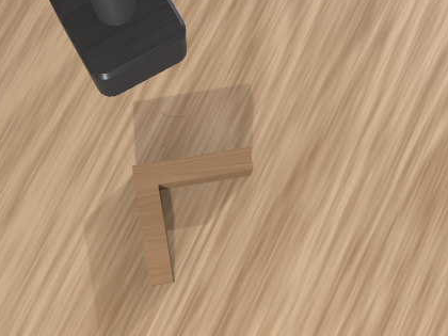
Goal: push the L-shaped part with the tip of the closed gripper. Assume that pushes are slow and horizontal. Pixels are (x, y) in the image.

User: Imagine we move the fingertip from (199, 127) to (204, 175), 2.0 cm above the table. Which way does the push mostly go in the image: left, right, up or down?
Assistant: down

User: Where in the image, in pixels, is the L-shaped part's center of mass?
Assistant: (176, 199)

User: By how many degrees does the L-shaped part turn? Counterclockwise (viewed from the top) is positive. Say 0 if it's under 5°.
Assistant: -11
